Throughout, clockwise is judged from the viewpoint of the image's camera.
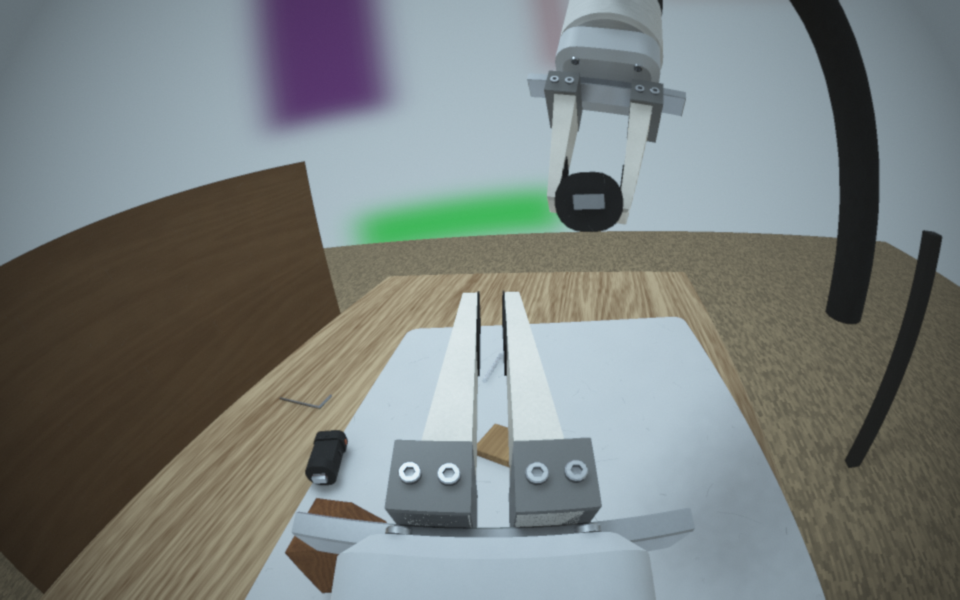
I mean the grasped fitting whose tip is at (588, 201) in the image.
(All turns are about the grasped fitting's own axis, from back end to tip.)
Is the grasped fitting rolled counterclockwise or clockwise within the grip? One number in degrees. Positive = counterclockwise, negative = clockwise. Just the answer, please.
11
